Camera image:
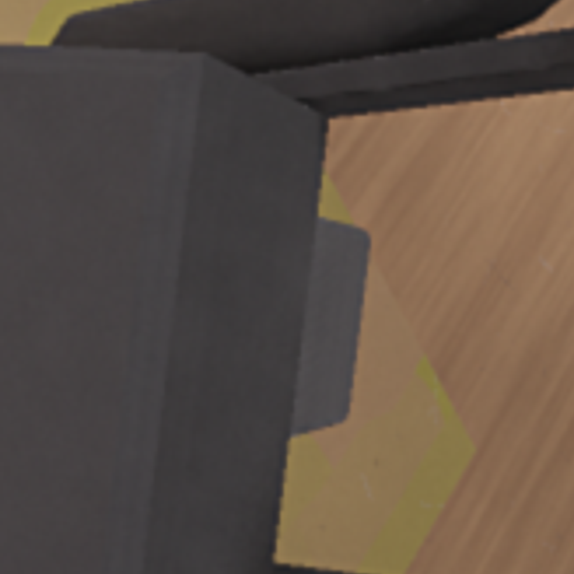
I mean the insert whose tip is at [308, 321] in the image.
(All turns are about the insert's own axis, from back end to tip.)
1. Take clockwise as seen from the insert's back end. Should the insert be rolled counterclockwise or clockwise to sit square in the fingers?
Counterclockwise
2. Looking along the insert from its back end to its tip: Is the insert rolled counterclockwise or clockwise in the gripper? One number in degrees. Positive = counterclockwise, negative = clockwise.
-6.9
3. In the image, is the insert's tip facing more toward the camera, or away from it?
Away
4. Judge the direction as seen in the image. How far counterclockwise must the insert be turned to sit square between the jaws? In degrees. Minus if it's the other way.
6.9
